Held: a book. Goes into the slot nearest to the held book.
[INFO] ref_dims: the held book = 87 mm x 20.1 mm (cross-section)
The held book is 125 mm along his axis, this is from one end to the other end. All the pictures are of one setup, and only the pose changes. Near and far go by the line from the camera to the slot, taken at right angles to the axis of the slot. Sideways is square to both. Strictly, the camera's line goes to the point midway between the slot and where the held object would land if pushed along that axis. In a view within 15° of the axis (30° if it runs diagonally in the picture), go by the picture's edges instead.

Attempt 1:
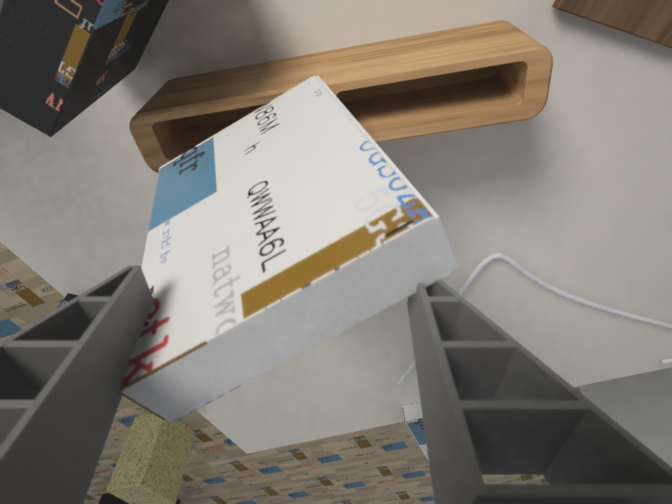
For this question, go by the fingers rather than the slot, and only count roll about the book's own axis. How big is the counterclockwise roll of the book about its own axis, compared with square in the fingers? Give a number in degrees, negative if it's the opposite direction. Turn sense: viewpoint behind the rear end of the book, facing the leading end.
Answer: +25.7
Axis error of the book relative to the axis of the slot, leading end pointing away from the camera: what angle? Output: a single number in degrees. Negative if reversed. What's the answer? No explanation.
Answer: +9.2
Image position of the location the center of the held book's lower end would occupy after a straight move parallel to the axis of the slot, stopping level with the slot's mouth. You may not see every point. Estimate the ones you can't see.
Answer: (250, 130)
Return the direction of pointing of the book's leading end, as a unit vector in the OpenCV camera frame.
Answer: [-0.25, -0.58, 0.78]

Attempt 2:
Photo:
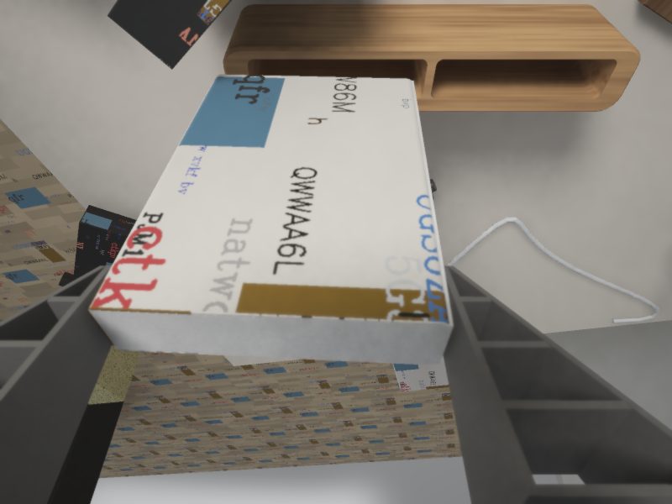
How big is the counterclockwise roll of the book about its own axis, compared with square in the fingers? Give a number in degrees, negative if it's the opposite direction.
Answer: -0.1
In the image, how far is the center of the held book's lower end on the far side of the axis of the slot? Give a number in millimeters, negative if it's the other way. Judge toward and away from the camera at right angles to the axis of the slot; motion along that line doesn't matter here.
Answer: -4.8
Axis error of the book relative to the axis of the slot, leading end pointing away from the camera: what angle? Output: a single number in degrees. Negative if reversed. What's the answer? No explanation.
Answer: +2.6
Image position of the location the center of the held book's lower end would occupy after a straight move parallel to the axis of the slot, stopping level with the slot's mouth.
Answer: (315, 69)
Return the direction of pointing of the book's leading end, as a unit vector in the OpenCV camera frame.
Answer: [0.05, -0.73, 0.68]

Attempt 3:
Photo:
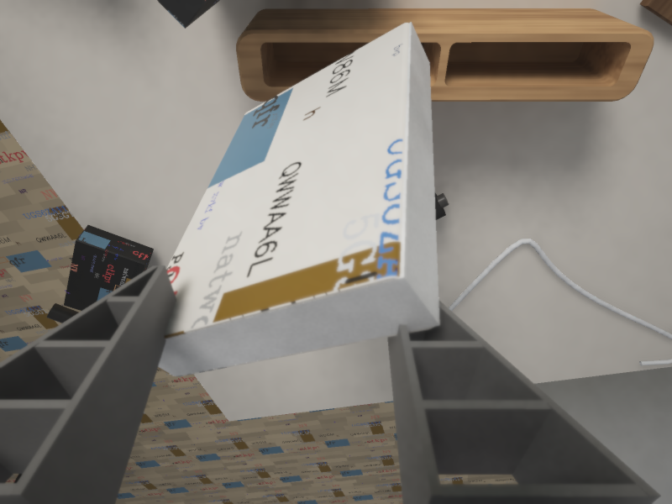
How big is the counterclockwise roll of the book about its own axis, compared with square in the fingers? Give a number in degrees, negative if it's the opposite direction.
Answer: +31.7
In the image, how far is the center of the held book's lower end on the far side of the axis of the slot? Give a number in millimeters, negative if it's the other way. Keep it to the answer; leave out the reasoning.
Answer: +2.3
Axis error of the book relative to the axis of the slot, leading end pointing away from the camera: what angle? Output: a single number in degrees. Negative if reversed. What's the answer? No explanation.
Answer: -9.2
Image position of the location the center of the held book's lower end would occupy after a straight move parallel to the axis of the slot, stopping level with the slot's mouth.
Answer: (330, 70)
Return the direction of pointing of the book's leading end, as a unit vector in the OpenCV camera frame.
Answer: [0.13, -0.75, 0.65]

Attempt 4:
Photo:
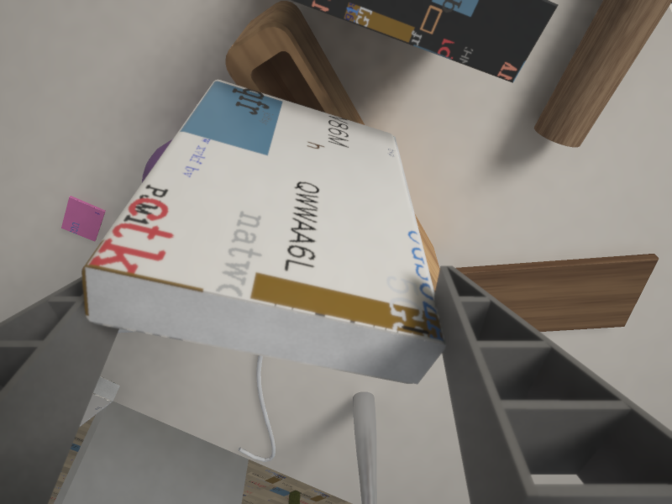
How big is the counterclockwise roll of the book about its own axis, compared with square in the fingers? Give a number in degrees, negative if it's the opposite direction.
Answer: -17.8
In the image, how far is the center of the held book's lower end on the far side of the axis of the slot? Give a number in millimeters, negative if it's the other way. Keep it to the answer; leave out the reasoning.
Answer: -9.0
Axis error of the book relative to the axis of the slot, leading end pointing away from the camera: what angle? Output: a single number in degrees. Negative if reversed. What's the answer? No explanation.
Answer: 0.0
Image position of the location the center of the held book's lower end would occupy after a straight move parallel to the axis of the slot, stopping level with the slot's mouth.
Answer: (303, 121)
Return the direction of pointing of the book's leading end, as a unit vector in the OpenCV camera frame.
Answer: [0.00, -0.63, 0.77]

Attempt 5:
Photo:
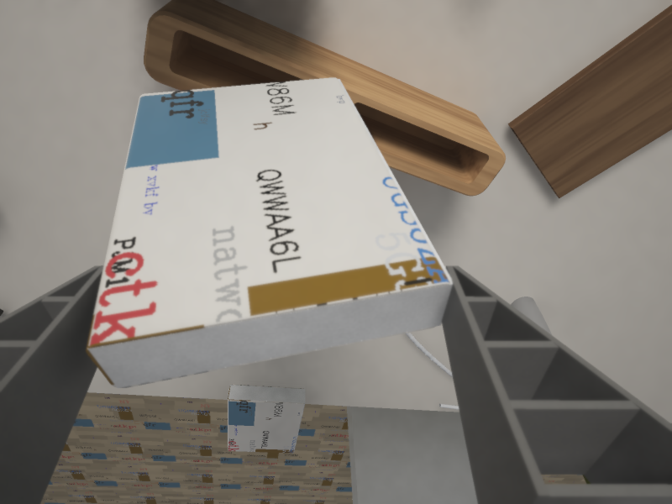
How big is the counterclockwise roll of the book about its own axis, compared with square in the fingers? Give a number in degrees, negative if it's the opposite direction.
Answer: -0.7
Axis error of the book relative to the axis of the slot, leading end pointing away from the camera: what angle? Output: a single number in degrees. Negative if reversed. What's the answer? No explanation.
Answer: -0.2
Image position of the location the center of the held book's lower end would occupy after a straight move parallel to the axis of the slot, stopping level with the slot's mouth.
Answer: (253, 83)
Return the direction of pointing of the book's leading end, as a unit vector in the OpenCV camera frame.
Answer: [-0.23, -0.69, 0.68]

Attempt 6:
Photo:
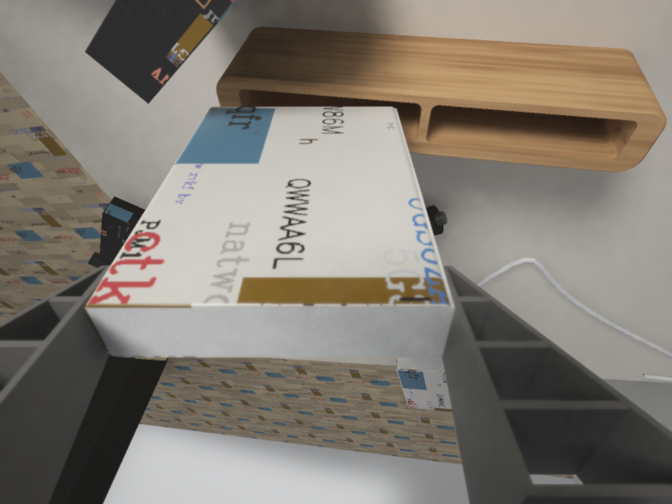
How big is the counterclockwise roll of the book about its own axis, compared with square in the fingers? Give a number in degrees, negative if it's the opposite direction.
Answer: 0.0
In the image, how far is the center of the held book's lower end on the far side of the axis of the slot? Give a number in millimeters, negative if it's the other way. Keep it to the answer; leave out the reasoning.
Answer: +3.7
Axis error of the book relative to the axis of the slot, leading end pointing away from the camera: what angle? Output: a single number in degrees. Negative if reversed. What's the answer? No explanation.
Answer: +14.9
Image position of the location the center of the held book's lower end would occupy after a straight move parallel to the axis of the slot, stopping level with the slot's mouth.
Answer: (307, 114)
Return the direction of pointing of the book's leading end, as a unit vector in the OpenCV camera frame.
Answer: [0.00, -0.63, 0.77]

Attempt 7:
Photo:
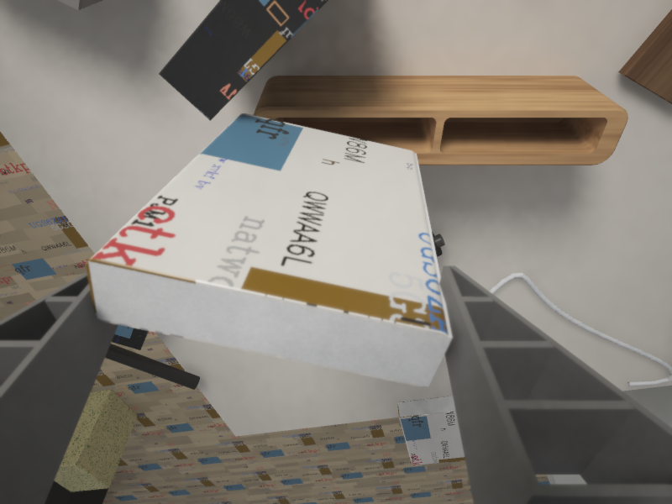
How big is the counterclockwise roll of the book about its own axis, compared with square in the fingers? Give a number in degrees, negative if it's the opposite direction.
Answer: -11.1
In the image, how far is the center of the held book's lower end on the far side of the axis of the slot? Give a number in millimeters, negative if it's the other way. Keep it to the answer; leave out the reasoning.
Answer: -5.2
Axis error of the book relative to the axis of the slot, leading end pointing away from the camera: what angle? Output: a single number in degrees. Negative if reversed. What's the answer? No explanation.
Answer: +6.5
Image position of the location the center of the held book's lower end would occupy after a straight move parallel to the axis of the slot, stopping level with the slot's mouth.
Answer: (326, 127)
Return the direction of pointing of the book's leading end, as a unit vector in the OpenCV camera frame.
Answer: [0.09, -0.54, 0.84]

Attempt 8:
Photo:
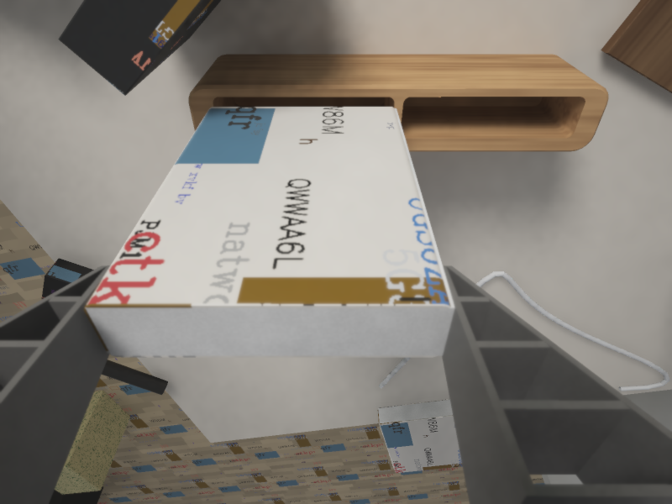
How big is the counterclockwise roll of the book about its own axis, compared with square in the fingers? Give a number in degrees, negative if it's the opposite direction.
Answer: 0.0
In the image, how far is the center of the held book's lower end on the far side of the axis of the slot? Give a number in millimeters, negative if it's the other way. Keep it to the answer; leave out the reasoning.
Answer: 0.0
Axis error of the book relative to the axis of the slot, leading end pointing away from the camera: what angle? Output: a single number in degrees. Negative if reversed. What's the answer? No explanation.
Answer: 0.0
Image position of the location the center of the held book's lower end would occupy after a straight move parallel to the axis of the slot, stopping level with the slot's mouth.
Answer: (304, 118)
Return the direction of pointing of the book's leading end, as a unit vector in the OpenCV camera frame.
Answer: [0.00, -0.63, 0.77]
